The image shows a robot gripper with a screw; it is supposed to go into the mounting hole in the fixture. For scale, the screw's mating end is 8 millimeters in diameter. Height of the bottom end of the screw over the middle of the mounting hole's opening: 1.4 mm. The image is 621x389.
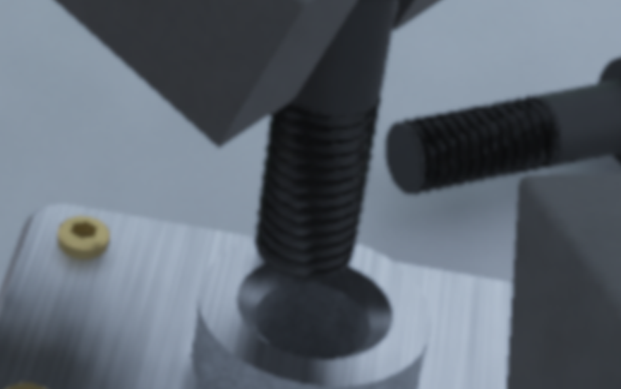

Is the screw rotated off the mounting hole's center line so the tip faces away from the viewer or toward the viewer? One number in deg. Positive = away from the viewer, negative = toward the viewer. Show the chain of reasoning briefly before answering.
If it were straight, the screw would be seen about 51° from end-on
It's seen about 49° from end-on
Its top leans 51 - 49 = 2° toward the viewer, so its tip points away from the viewer
Answer: 2
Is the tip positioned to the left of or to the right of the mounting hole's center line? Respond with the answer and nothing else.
left
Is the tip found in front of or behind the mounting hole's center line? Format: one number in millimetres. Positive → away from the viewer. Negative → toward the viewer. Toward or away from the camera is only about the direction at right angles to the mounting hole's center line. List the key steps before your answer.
Tip at (304, 248), mounting hole at (314, 306)
Gap along the axis ≈ 1.4 mm
Pushed straight in, it lands at (301, 261)
Its miss has a component of 41.5 px away from the viewer
Scale that way ≈ 8.27 px/mm
Offset = 41.5 / 8.27 = 5.0 mm
Answer: 5.0
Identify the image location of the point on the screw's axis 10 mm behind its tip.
(319, 147)
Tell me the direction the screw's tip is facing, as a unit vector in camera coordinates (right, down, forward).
[-0.02, 0.78, 0.63]
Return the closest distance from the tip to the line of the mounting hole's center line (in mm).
5.2
